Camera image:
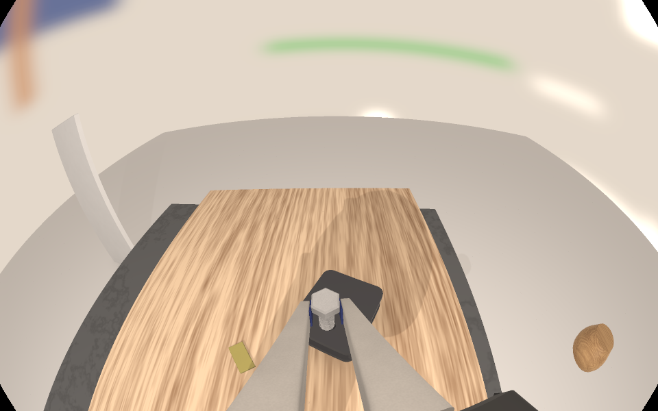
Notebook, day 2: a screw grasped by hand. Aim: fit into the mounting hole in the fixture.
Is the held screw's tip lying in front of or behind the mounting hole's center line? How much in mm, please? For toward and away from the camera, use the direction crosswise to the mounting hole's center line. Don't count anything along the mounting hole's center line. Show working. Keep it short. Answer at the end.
Tip at [327, 324], mounting hole at [329, 324]
Gap along the axis ≈ 27.0 mm
Pushed straight in, it lands at [327, 337]
Its miss has a component of 12.9 px toward the viewer
Scale that way ≈ 0.97 px/mm
Offset = 12.9 / 0.97 = 13.3 mm
Answer: In front, 13.3 mm
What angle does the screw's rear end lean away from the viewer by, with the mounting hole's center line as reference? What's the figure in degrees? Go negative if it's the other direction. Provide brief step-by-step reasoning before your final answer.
If it were straight, the screw would be seen about 26° from end-on
It's seen about 27° from end-on
Its rear end leans 27 - 26 = 1° away from the viewer, so its tip points toward the viewer
Answer: 1
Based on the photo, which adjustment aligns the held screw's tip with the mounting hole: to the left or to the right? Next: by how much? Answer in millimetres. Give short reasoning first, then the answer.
Tip at [327, 324], mounting hole at [329, 324]
Gap along the axis ≈ 27.0 mm
Pushed straight in, it lands at [327, 337]
Its miss has a component of 1.9 px to the left
Scale that way ≈ 1.12 px/mm
Offset = 1.9 / 1.12 = 1.7 mm
Answer: Right, 1.7 mm
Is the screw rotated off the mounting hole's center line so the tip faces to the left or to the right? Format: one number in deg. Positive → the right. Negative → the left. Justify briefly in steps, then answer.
Tip at [327, 324]
30 mm back along its center line: [325, 305]
If it were straight, that would be at [325, 305]
The difference has a component of 0.1 px to the left
At about 1.46 px/mm, that's 0.1 / 1.46 = 0.1 mm
Its rear end leans asin(0.1 / 30) = 0° that way
Answer: 0
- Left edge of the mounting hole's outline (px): [321, 324]
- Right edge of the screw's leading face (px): [334, 323]
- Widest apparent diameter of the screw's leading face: 15 px
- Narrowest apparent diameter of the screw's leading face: 12 px
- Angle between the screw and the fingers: 53 degrees
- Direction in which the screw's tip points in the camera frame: [0.03, 0.83, 0.56]
